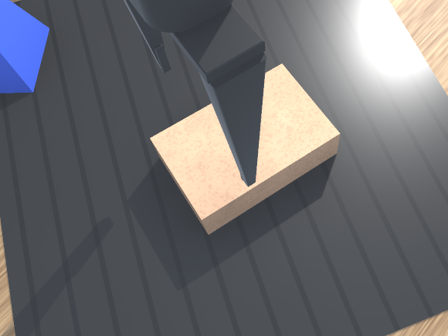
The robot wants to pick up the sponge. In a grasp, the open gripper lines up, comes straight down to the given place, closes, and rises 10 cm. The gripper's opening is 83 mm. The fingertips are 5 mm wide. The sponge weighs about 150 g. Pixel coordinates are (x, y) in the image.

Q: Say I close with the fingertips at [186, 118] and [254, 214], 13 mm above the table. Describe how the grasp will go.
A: It's held firmly, and lifts cleanly.
